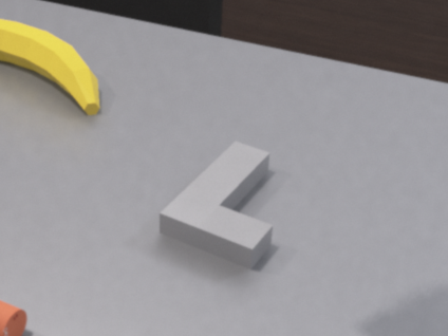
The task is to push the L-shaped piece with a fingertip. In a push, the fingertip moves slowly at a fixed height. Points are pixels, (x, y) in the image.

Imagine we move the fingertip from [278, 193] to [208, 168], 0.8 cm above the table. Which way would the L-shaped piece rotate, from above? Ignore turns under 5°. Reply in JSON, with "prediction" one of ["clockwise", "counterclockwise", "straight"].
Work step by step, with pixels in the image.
In the image, it goes mostly left.
The center of mass is at [221, 203]. Projected to the push's height, it's at [222, 199].
The push's line passes above the center of mass.
Pushing left, above the center of mass, turns it counterclockwise.
Answer: {"prediction": "counterclockwise"}
